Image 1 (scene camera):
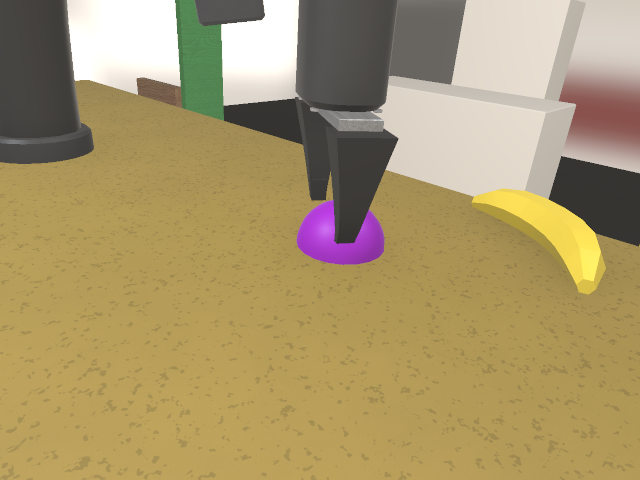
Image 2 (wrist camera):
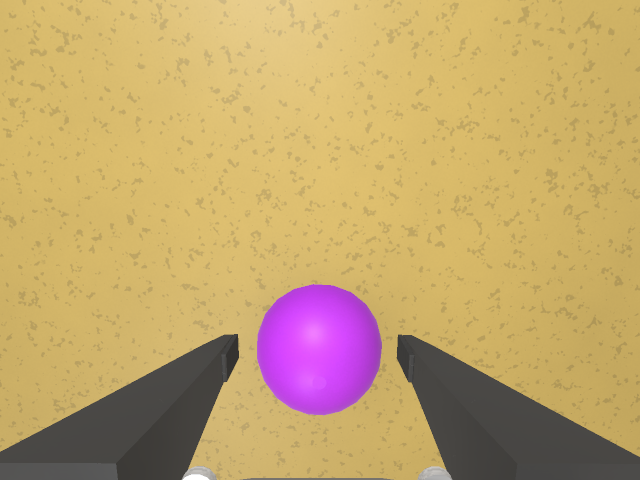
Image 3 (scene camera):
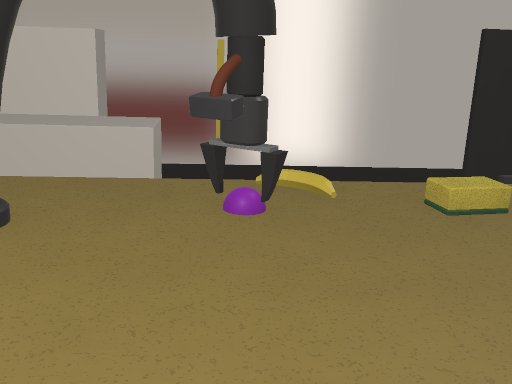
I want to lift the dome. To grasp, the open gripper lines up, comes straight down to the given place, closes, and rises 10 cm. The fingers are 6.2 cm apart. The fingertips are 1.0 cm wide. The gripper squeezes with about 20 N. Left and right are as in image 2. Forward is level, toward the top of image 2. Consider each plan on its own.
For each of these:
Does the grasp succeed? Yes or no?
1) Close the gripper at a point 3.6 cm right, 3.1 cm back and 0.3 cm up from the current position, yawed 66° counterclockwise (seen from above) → No
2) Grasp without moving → No
